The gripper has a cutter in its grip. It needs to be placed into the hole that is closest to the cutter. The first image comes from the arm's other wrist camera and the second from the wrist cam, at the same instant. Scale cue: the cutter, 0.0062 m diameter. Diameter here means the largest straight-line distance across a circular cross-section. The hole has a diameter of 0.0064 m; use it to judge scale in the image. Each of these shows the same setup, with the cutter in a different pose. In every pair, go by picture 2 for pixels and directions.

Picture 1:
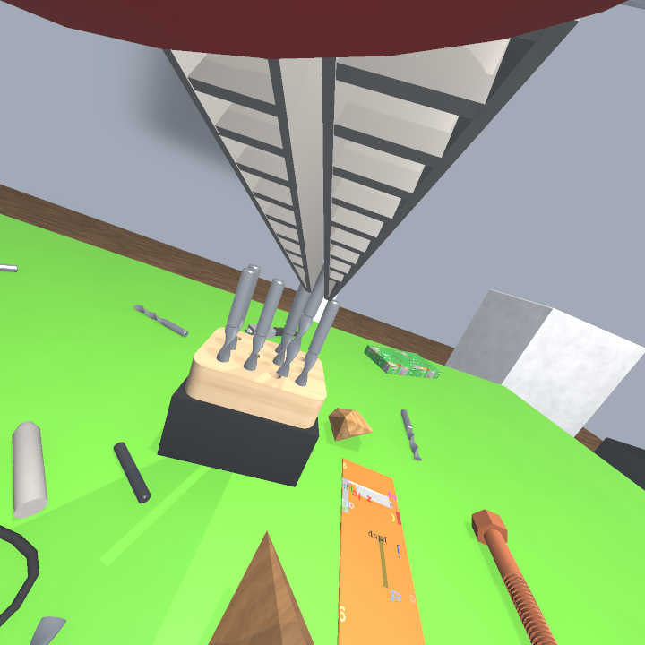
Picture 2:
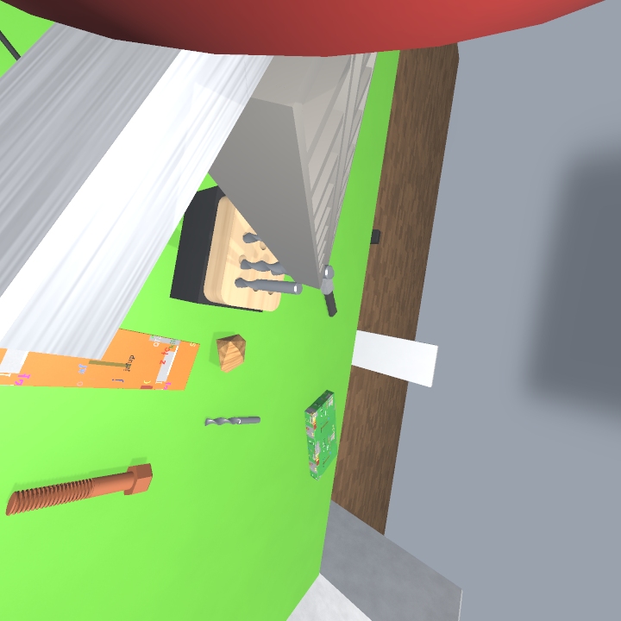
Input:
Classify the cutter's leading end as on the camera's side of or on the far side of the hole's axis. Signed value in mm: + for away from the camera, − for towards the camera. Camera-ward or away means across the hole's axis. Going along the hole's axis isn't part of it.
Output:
-2.0
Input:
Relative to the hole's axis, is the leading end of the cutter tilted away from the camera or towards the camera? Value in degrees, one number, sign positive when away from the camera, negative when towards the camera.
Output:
1
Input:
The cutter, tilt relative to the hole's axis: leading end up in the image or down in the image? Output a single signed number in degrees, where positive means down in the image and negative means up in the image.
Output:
-2
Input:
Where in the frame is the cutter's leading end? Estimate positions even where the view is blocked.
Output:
[242, 264]
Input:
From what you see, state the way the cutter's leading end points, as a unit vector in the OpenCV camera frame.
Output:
[-0.78, -0.17, 0.61]

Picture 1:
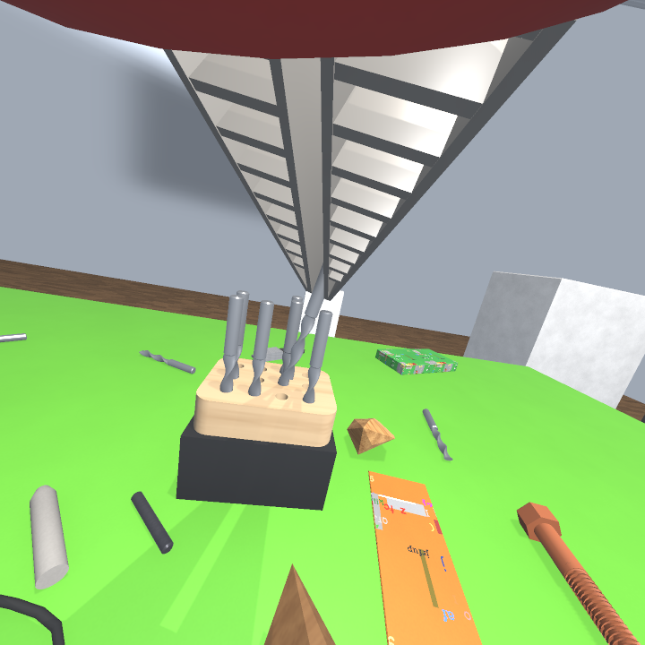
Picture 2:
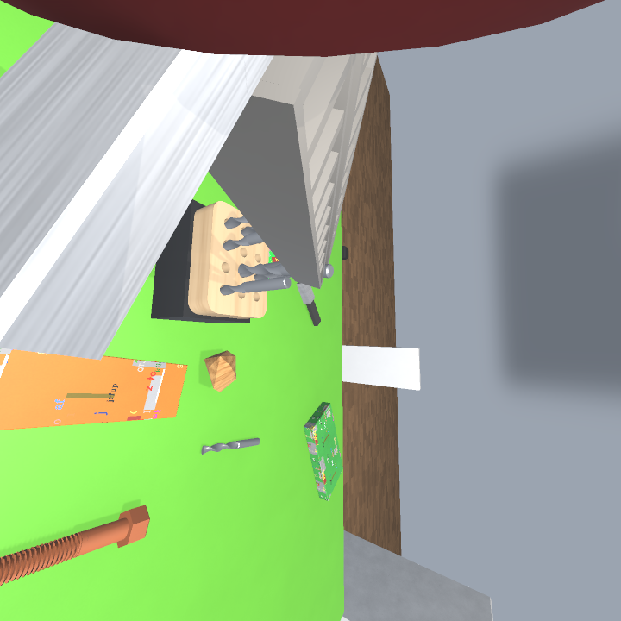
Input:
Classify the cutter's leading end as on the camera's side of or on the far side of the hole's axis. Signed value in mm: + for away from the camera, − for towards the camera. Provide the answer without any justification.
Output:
2.3
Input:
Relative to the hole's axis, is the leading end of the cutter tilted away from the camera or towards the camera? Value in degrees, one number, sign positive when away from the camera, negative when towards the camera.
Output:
7
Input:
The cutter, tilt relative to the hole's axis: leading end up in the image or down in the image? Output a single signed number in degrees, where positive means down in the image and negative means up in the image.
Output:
-7
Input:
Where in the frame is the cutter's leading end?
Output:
[240, 268]
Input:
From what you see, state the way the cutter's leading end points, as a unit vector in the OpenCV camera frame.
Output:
[-0.80, -0.11, 0.59]

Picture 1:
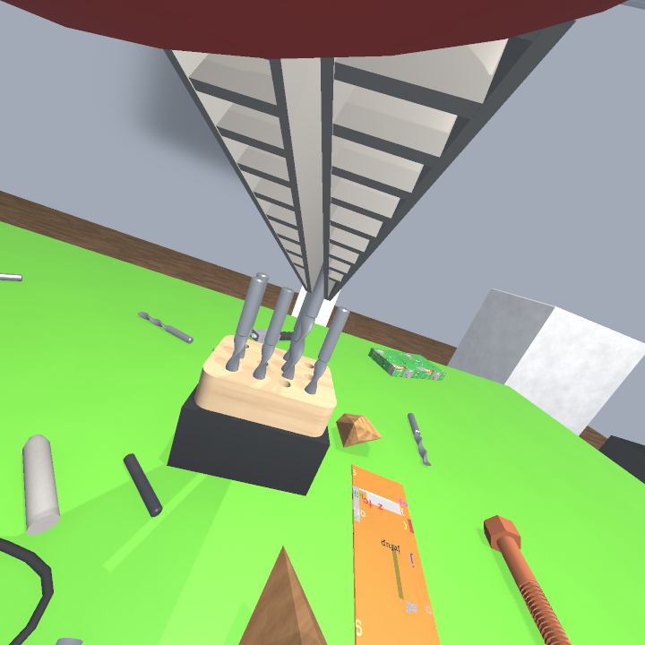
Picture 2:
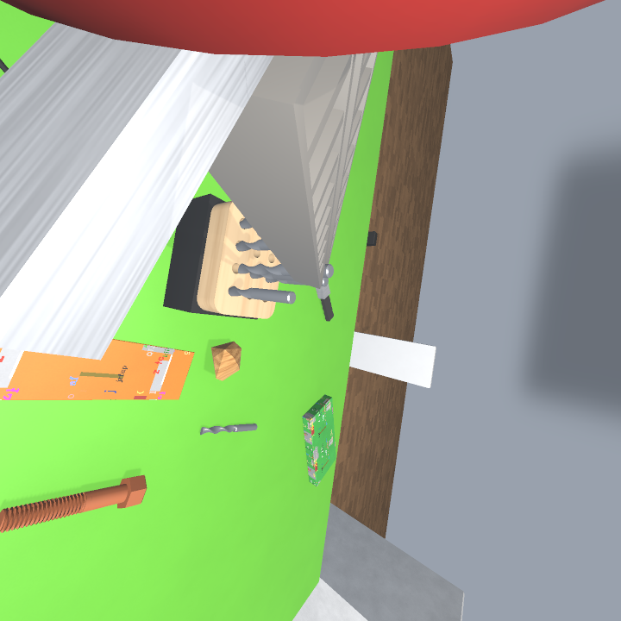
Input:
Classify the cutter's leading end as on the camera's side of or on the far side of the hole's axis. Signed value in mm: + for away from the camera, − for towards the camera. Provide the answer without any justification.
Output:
0.0
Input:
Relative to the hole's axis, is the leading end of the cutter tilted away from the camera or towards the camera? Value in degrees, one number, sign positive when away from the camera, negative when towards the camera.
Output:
0
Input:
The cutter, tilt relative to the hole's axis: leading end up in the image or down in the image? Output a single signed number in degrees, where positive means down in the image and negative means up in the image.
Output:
0
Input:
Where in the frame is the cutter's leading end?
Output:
[240, 268]
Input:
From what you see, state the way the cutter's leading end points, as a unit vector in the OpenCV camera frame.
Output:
[-0.80, -0.11, 0.59]

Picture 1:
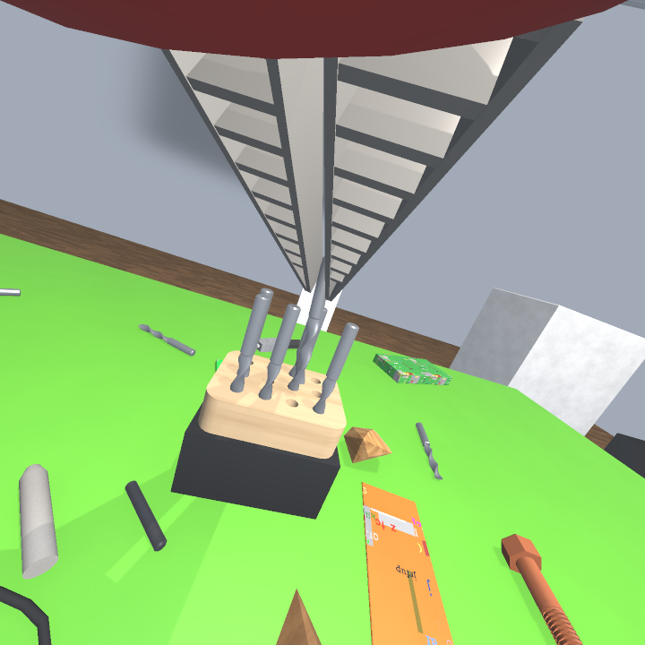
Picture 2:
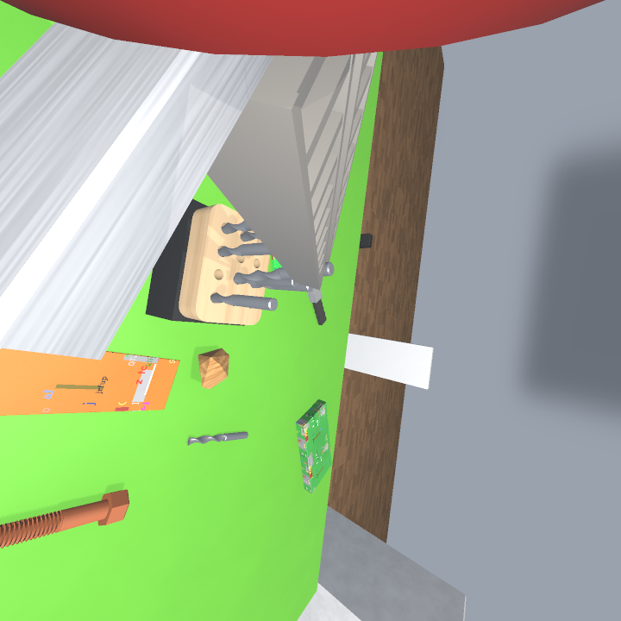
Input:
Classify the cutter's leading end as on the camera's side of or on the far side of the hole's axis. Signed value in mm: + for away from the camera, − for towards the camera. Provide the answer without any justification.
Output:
5.7
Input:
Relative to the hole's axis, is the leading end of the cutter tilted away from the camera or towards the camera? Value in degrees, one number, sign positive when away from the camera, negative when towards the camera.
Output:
-3
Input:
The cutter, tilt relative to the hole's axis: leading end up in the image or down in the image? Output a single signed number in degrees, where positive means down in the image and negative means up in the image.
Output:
5
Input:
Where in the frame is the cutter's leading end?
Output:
[236, 277]
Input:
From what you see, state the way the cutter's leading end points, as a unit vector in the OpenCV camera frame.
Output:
[-0.83, -0.01, 0.55]

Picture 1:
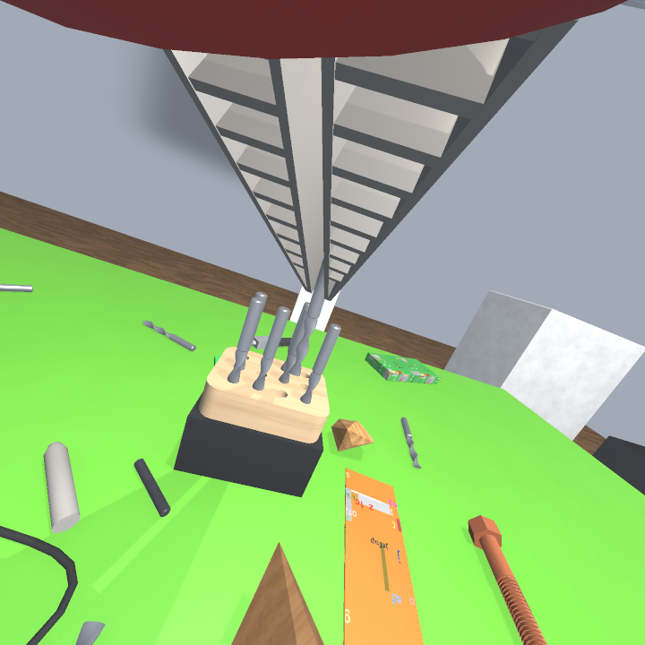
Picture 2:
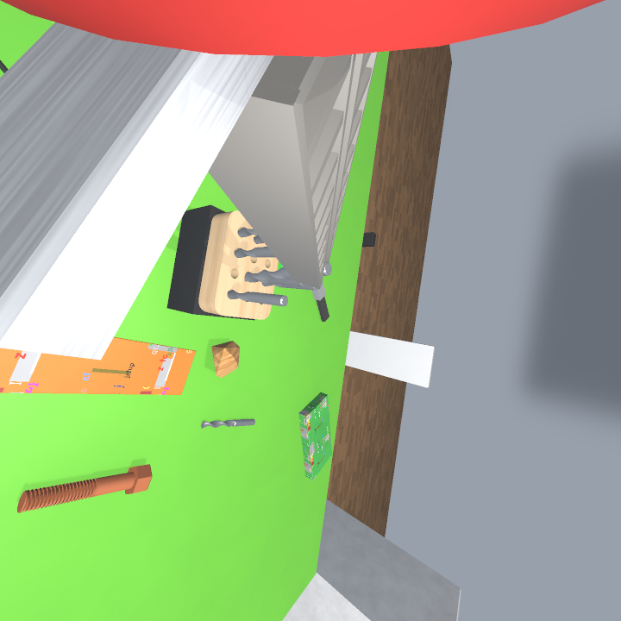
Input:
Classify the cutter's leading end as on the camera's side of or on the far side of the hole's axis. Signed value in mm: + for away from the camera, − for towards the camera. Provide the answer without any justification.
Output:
-3.0
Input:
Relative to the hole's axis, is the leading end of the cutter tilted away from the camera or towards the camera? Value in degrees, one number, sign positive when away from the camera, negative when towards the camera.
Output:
5
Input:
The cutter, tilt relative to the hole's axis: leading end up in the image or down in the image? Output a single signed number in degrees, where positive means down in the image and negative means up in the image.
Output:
5
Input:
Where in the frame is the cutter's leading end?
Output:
[246, 276]
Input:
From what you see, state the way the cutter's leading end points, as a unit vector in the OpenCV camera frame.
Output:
[-0.74, -0.03, 0.67]

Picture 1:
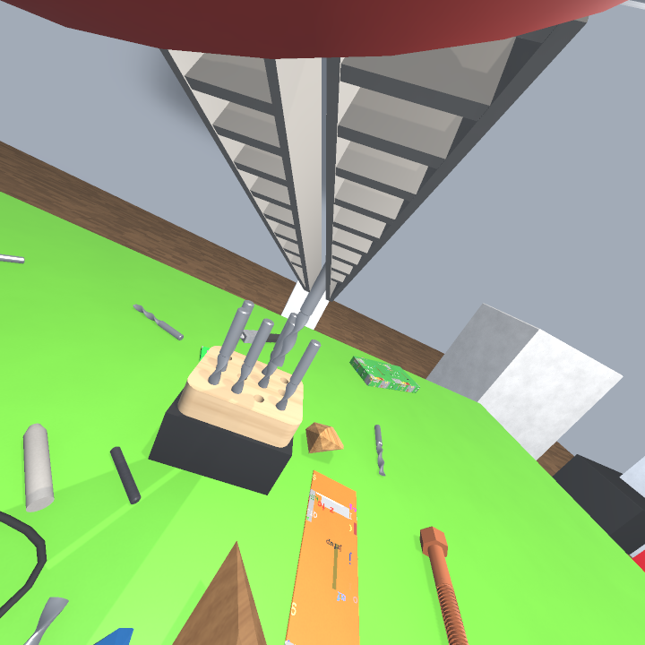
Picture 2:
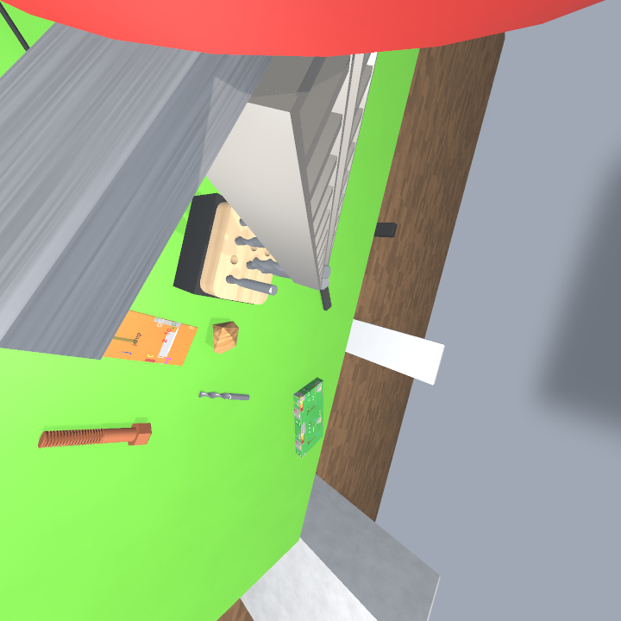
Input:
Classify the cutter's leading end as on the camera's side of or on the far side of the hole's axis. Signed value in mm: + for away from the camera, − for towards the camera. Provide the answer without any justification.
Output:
-4.0
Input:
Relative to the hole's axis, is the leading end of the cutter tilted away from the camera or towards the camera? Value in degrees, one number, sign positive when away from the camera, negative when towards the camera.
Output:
8
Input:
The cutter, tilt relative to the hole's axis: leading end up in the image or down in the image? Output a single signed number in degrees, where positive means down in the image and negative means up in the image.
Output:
1
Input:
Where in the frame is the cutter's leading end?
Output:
[254, 261]
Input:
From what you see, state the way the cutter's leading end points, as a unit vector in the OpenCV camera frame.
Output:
[-0.66, -0.21, 0.72]
